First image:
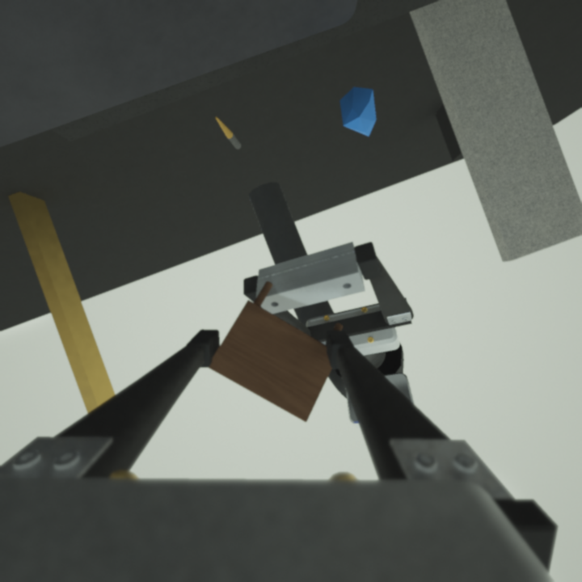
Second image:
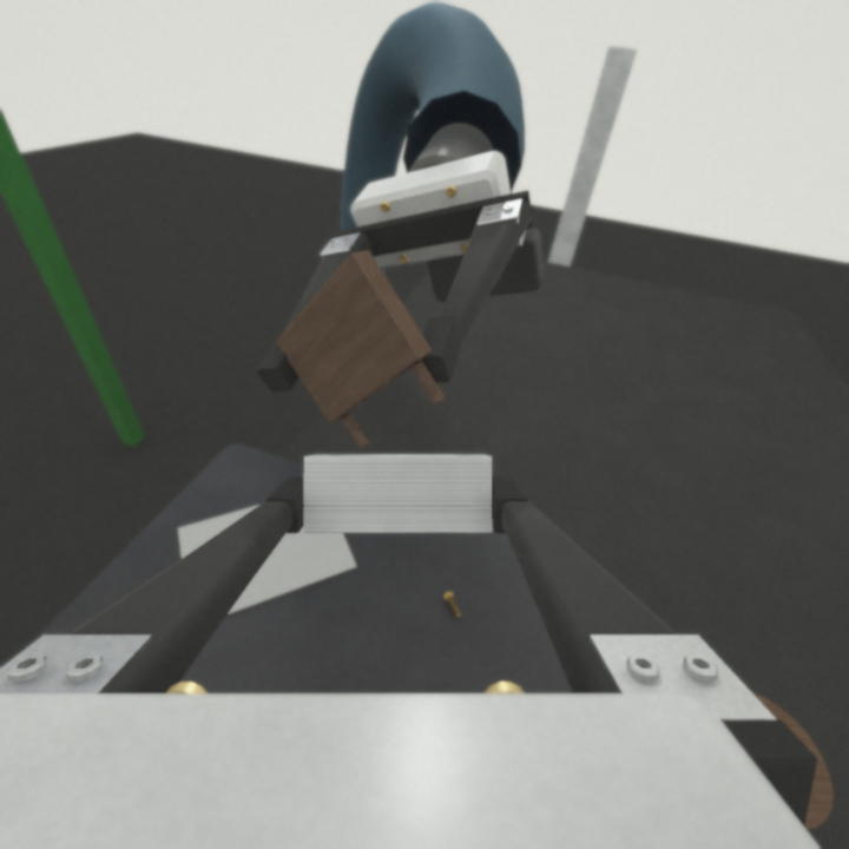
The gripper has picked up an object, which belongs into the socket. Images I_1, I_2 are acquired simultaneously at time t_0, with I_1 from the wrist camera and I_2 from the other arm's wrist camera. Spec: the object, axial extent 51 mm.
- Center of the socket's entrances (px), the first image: (309, 295)
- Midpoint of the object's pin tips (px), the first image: (305, 303)
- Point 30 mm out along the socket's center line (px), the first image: (311, 343)
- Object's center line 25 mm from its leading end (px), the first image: (282, 346)
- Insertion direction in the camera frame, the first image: [0.00, -0.78, 0.63]
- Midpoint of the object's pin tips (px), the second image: (399, 426)
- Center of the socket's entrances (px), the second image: (399, 455)
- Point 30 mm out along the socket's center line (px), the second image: (399, 365)
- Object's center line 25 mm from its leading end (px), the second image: (359, 364)
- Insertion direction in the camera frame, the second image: [0.00, 1.00, -0.02]
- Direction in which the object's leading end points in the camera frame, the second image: [0.54, 0.84, 0.07]
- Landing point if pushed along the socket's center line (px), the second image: (399, 454)
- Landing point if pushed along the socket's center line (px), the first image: (304, 289)
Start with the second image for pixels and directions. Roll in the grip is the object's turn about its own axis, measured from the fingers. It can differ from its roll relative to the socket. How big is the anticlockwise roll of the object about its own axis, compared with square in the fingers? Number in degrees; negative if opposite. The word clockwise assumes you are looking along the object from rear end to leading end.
-13.9
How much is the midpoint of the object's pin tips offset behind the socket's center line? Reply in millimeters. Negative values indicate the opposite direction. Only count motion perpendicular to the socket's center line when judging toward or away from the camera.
6.1
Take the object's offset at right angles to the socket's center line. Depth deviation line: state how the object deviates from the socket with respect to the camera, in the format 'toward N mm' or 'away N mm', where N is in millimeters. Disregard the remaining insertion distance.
away 6.1 mm
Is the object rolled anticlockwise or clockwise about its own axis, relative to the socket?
Clockwise
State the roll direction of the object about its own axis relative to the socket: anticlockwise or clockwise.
Clockwise
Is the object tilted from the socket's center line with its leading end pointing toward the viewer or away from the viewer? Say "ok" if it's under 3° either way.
Away
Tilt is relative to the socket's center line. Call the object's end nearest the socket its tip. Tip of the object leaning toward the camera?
No
